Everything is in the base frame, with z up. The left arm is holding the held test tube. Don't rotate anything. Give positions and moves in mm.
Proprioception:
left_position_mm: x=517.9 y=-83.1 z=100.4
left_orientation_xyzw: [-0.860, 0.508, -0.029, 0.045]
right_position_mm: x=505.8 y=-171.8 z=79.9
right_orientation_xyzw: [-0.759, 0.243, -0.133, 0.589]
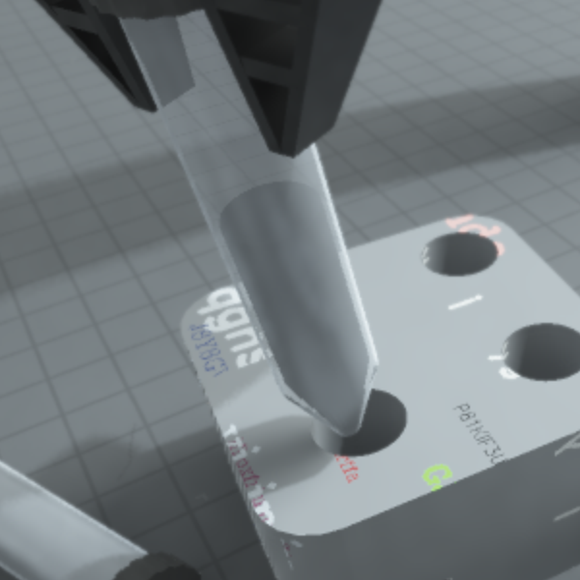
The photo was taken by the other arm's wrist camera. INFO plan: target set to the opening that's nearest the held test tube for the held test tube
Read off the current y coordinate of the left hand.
-83.1 mm
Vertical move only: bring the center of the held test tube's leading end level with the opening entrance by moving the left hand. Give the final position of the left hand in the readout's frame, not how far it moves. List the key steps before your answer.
Now at x=517.9 y=-83.1 z=100.4
Move by x=0.0 y=0.0 z=-0.4
x: 517.9 + 0.0 = 517.9
y: -83.1 + 0.0 = -83.1
z: 100.4 - 0.4 = 100.0
Final answer: x=517.9 y=-83.1 z=100.0
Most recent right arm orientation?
[-0.759, 0.243, -0.133, 0.589]
